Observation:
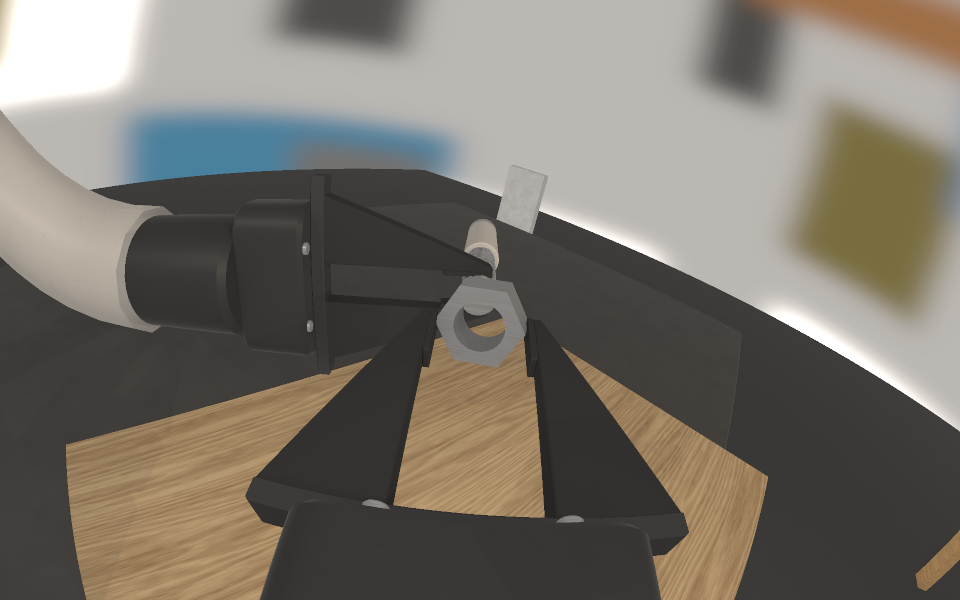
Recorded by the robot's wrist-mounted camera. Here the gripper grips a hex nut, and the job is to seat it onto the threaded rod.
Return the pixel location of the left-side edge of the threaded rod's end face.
[460, 298]

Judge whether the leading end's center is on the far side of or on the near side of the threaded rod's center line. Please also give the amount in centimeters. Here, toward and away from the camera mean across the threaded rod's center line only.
0.36 cm to the near side

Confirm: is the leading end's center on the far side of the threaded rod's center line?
no

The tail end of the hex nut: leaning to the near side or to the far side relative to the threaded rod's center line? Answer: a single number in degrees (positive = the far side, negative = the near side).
-5

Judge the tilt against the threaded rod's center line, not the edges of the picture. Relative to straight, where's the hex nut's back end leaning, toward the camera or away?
It's leaning toward the camera.

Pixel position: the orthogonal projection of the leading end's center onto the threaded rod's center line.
[476, 323]

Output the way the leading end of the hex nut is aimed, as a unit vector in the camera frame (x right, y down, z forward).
[0.19, -0.27, 0.94]

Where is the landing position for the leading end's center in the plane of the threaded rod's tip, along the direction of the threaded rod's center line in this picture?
[486, 290]

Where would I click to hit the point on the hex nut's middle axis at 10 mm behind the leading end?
[481, 323]

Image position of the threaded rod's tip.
[478, 298]

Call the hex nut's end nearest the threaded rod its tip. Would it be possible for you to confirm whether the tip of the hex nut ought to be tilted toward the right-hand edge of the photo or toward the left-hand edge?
It ought to be tilted toward the left-hand edge.

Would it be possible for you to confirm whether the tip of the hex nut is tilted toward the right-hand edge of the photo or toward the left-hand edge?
It is tilted toward the right-hand edge.

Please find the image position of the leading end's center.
[486, 314]
